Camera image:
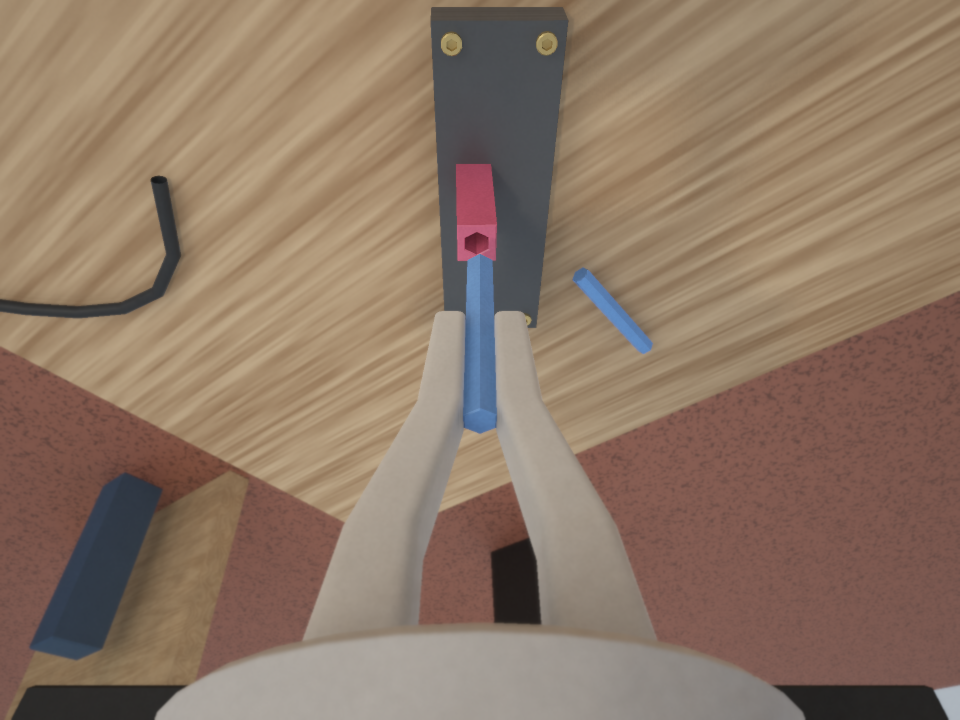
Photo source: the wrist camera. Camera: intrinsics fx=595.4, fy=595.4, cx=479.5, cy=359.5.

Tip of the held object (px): [479, 265]
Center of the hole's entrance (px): [476, 244]
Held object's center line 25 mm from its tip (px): [479, 326]
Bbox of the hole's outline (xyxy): [465, 233, 488, 254]
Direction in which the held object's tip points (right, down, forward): [0.00, -0.67, 0.74]
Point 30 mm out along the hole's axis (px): [480, 314]
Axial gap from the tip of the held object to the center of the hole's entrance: 16 mm
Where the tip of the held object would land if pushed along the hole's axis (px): [477, 229]
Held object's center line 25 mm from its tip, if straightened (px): [483, 331]
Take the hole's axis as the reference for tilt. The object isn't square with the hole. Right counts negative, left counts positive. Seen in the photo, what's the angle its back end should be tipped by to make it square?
-1.9°
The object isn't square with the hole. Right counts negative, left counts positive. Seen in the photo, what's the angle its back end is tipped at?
1.9°
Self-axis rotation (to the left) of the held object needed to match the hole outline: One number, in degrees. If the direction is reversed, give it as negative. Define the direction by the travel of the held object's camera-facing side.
-0.4
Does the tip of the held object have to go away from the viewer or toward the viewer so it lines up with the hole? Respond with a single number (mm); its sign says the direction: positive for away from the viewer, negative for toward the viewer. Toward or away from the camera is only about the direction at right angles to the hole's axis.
5
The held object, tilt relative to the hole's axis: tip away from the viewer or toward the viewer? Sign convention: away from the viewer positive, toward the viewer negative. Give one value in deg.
4.1
